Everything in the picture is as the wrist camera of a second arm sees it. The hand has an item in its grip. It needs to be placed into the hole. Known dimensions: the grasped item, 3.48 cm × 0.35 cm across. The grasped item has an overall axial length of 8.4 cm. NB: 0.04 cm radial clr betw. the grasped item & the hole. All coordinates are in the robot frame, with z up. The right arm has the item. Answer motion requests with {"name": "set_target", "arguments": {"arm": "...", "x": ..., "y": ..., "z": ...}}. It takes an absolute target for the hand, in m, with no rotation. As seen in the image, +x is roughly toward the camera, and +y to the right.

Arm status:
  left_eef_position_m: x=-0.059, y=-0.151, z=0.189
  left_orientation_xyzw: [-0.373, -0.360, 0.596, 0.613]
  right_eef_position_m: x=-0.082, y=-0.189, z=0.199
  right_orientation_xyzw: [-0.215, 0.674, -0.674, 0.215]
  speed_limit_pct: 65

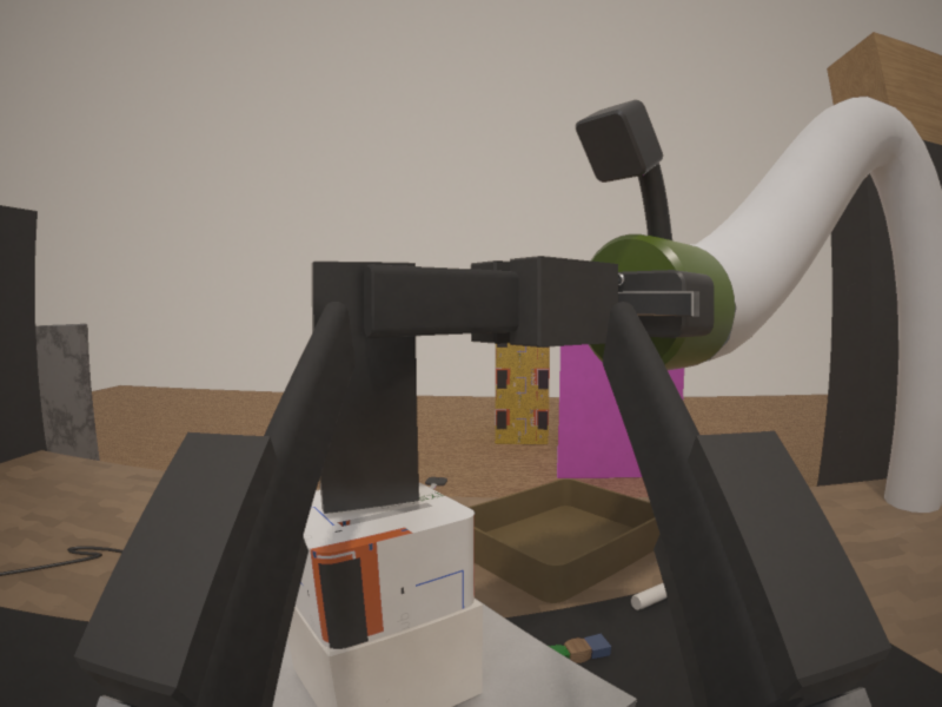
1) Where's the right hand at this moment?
x=-0.082, y=-0.189, z=0.199
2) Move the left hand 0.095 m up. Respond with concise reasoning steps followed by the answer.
Now at x=-0.059, y=-0.151, z=0.189
Move by x=0.000, y=0.000, z=0.095
x: -0.059 + 0.000 = -0.059
y: -0.151 + 0.000 = -0.151
z: 0.189 + 0.095 = 0.284
Final answer: {"name": "set_target", "arguments": {"arm": "left", "x": -0.059, "y": -0.151, "z": 0.284}}
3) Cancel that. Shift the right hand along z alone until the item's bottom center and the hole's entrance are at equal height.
{"name": "set_target", "arguments": {"arm": "right", "x": -0.082, "y": -0.189, "z": 0.197}}
